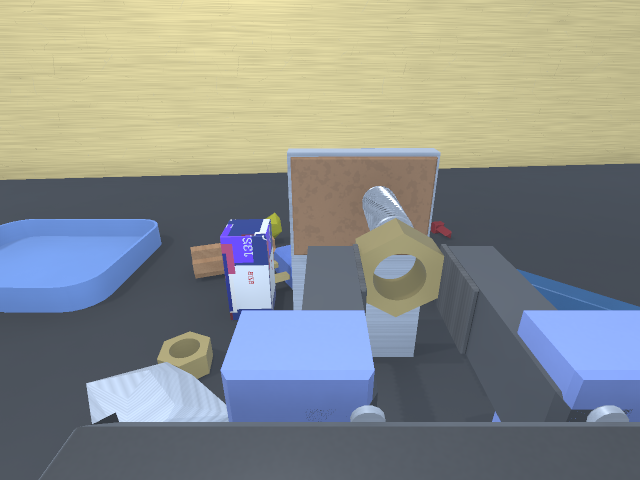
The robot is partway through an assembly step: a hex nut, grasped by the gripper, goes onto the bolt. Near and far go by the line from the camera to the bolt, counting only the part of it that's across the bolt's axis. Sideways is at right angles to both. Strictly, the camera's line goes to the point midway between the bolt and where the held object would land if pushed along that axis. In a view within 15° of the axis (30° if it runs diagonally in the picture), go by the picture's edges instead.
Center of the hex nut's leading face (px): (391, 258)
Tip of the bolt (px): (393, 235)
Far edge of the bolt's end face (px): (400, 251)
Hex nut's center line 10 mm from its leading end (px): (397, 272)
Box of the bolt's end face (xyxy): [374, 217, 413, 253]
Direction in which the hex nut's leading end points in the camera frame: [-0.01, -0.42, 0.91]
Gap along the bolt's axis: 11.5 mm
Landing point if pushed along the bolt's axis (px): (386, 244)

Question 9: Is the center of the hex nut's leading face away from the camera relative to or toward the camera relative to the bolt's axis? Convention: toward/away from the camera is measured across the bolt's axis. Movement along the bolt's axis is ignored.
Away

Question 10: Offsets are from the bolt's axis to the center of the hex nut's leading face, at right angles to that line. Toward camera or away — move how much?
2.0 mm toward the camera.

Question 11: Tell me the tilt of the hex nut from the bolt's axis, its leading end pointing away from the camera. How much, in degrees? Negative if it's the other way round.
0

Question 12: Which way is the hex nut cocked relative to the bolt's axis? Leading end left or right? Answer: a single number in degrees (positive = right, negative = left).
0
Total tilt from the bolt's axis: 0°
